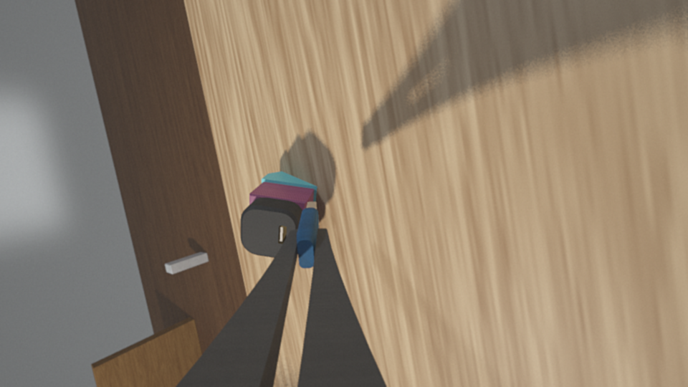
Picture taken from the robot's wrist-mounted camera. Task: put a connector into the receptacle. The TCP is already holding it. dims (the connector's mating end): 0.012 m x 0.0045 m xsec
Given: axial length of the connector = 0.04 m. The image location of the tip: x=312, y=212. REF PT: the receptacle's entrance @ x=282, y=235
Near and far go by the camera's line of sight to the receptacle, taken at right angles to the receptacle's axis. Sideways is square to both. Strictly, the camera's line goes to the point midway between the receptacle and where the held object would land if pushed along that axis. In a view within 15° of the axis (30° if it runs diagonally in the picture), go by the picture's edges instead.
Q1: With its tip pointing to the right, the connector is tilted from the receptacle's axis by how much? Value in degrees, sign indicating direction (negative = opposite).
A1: -7
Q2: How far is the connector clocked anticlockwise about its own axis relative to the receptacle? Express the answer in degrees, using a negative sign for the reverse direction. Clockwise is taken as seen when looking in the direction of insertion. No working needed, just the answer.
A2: 9
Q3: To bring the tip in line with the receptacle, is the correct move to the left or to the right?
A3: Left
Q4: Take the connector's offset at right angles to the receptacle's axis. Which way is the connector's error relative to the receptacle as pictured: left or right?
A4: Right
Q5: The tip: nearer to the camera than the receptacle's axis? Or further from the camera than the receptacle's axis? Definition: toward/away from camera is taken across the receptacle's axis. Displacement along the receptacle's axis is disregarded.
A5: Nearer
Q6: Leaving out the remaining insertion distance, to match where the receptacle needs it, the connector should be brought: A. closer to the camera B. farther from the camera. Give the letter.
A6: B
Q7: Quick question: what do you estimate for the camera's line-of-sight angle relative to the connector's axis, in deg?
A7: 25°
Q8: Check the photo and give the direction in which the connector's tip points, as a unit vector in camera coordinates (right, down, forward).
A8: [-0.04, -0.33, 0.94]
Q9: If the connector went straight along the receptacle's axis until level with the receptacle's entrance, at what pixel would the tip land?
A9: x=318, y=200
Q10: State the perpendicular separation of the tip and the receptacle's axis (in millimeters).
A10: 32.8 mm
